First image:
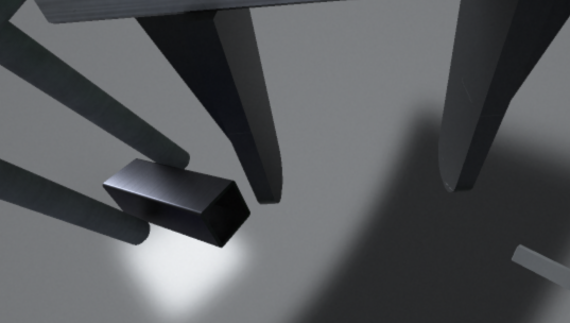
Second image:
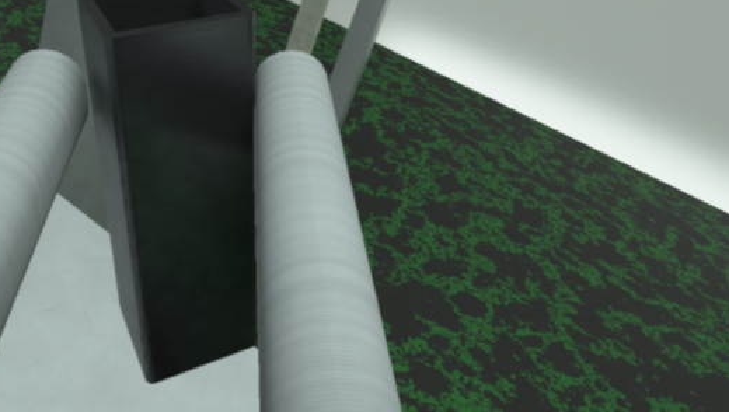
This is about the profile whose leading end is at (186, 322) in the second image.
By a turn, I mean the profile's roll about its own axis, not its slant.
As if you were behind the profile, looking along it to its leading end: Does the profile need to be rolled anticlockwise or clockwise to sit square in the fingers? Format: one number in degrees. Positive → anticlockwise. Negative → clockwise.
-23
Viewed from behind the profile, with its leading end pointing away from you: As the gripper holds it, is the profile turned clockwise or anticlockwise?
anticlockwise
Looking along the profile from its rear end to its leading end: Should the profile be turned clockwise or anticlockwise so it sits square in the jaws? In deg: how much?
clockwise, 23°
